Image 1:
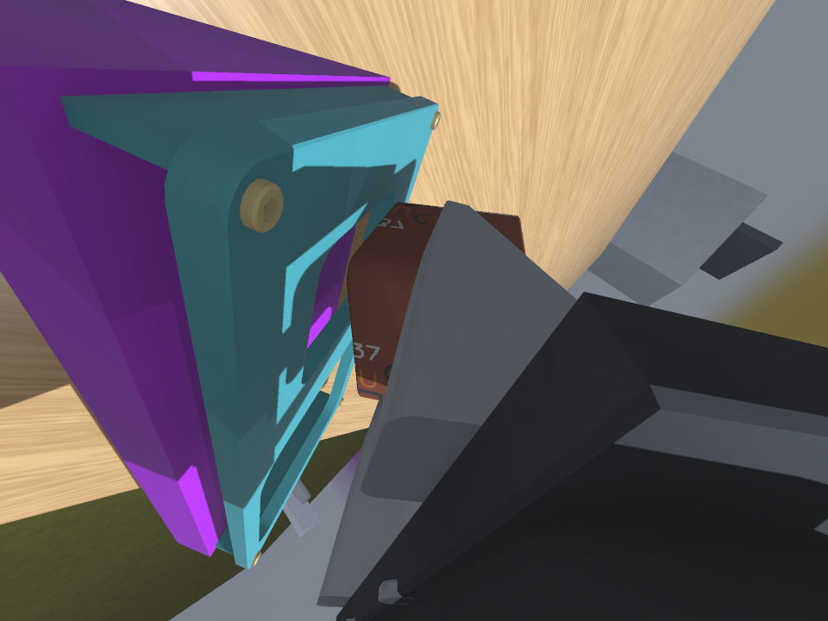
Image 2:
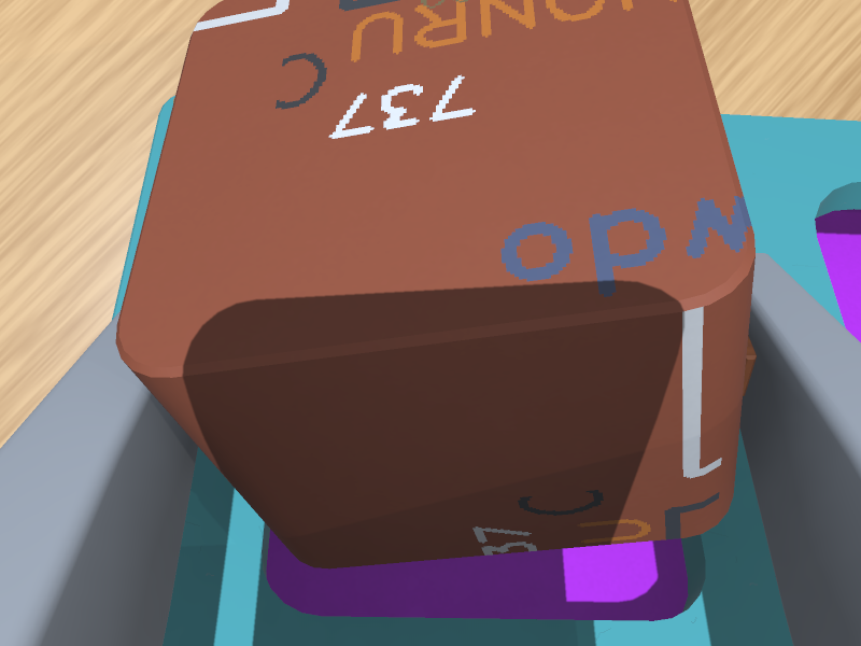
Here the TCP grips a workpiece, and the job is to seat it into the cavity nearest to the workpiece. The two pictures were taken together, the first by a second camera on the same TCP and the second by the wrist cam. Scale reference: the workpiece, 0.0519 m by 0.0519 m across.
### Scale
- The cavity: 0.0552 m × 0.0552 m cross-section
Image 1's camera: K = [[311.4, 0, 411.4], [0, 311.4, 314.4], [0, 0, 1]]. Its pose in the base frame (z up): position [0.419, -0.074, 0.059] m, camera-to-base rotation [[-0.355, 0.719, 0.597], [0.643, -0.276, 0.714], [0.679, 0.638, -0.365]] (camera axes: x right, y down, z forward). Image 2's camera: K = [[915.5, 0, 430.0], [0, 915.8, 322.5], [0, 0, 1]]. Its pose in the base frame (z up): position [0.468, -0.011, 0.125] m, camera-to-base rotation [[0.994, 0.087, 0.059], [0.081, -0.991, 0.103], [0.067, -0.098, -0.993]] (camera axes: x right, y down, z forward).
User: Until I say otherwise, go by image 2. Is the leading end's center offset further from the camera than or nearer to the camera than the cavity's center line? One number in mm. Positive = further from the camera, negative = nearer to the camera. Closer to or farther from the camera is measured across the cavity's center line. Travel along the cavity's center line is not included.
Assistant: +1.9
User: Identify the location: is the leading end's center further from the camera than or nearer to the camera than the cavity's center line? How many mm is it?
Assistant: Further, 1.9 mm
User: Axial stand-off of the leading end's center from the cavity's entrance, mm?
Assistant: 10.2 mm
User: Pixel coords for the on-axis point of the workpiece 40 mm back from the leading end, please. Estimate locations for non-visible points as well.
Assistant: [421, 127]
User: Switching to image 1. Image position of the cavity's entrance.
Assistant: [350, 286]
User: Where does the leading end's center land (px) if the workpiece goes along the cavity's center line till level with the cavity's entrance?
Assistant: [352, 284]
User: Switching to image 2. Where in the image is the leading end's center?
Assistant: [492, 362]
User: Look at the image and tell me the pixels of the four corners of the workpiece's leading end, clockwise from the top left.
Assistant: [317, 242], [664, 189], [737, 530], [285, 569]
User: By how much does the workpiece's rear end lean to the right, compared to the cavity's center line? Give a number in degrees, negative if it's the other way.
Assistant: -17
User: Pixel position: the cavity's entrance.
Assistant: [480, 413]
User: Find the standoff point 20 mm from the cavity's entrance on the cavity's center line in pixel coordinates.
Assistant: [500, 332]
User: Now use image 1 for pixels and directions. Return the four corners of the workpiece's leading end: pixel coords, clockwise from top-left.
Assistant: [399, 199], [397, 312], [358, 401], [344, 264]
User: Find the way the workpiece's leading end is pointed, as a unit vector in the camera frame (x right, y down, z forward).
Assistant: [-0.98, -0.16, 0.15]
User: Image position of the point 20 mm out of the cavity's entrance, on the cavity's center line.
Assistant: [404, 310]
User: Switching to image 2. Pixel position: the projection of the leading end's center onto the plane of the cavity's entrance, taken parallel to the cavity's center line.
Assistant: [482, 401]
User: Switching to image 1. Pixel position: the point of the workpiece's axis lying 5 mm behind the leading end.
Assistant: [393, 298]
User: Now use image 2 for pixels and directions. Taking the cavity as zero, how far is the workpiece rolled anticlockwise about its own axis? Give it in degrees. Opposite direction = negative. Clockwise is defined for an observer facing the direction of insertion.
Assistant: 0
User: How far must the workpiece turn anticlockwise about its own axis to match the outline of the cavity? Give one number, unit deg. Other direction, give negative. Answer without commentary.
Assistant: 0
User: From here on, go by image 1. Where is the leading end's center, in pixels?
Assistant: [379, 296]
